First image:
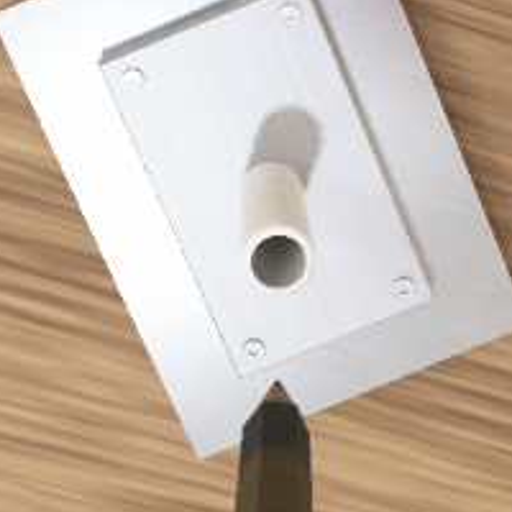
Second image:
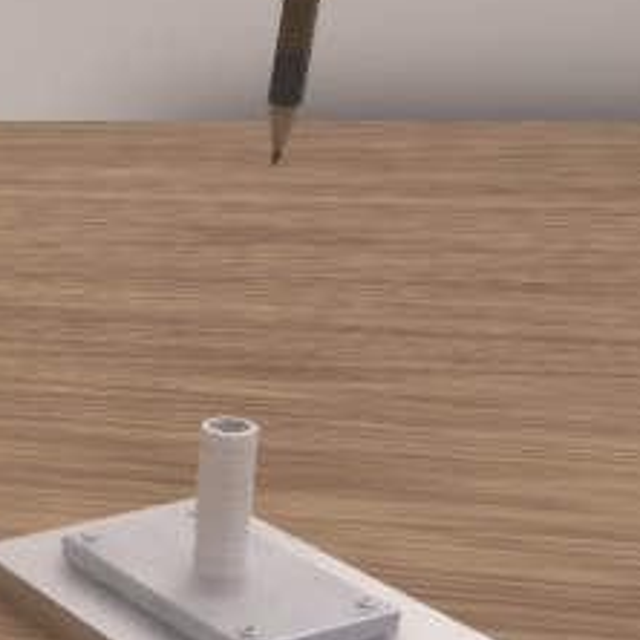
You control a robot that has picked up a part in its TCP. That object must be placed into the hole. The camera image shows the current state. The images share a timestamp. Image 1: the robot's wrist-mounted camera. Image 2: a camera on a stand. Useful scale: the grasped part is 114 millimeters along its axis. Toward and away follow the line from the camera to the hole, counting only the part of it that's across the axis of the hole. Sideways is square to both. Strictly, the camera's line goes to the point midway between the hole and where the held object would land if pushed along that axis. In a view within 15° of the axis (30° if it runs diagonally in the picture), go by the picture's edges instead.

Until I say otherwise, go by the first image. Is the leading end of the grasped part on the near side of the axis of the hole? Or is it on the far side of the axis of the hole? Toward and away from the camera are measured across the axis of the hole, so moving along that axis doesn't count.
Near side
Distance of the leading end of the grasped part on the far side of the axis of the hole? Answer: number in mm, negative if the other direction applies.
-10.4
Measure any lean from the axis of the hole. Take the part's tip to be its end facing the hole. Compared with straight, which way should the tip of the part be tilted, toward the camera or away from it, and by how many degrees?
Toward the camera, 6°
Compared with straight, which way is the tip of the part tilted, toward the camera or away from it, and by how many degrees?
Away from the camera, 6°
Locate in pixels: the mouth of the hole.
[278, 262]
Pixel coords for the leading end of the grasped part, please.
[277, 382]
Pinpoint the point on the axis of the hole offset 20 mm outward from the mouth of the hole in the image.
[283, 307]
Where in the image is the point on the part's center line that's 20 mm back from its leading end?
[275, 450]
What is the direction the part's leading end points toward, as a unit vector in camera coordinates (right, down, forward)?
[-0.01, -0.08, 1.00]
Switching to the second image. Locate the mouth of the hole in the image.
[229, 425]
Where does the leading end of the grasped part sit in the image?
[274, 165]
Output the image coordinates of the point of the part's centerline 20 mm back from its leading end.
[288, 79]
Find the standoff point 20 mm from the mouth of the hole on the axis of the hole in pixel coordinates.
[234, 349]
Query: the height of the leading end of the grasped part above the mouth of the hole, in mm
67.2
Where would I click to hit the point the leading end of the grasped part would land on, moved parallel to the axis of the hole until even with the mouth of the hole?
[253, 439]
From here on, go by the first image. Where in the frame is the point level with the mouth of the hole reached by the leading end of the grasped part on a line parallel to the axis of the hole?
[262, 206]
